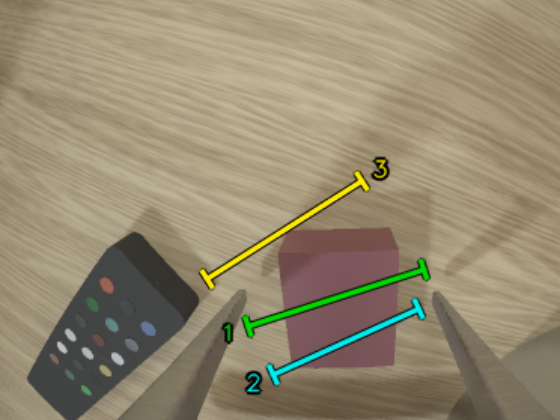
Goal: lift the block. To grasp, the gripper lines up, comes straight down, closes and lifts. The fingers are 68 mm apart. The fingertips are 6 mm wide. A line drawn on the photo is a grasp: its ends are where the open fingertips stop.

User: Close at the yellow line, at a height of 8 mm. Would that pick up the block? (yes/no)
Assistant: no
